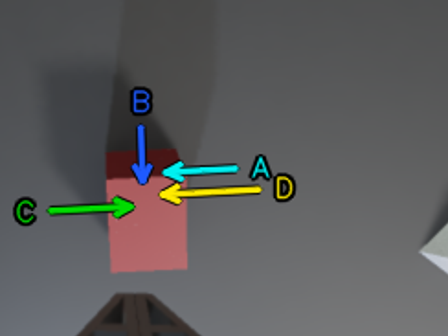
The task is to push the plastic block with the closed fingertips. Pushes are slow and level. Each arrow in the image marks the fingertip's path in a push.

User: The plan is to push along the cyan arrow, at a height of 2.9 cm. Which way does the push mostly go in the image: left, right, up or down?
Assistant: left

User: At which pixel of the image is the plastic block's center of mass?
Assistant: (144, 208)

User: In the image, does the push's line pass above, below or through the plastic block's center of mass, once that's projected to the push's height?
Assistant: Above it

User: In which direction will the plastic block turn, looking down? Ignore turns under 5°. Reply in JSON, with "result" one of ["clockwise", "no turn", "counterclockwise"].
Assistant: {"result": "counterclockwise"}
